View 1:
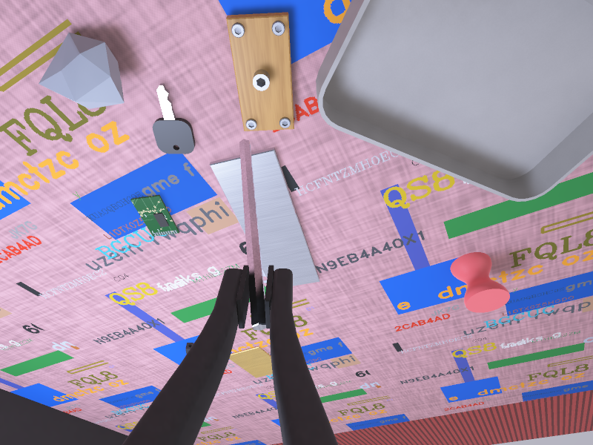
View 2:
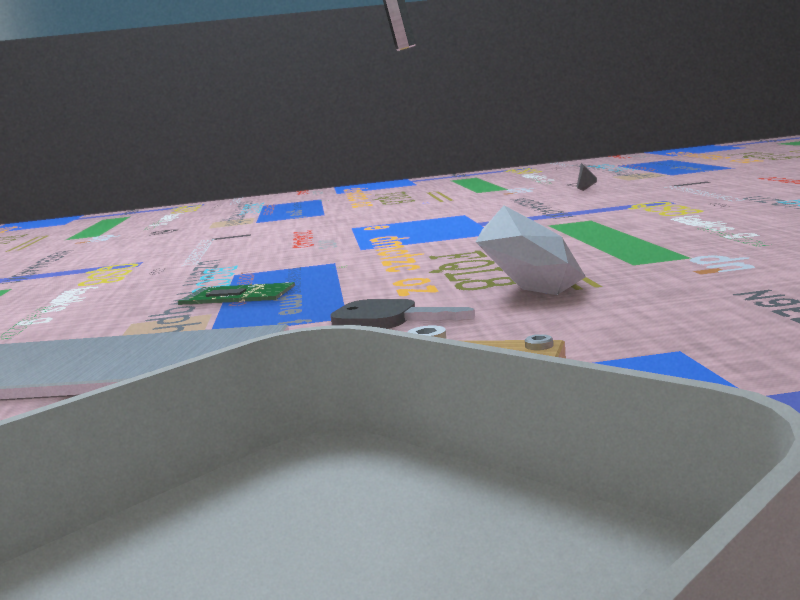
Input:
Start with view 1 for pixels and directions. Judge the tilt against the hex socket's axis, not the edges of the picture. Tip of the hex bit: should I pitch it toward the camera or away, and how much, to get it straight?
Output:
Away, 6°
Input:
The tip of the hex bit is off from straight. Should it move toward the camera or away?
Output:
away
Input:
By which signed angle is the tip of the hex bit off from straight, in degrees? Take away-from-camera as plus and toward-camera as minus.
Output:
-6°
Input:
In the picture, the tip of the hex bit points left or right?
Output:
left
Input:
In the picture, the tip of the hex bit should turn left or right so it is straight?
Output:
right
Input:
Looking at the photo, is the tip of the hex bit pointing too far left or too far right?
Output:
It's pointing too far left.
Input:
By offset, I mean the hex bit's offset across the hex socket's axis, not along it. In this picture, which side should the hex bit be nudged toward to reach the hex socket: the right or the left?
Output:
It should be nudged toward the right.
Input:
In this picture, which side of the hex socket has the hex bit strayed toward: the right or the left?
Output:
It has strayed toward the left.
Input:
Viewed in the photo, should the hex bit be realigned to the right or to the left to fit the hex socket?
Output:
Right
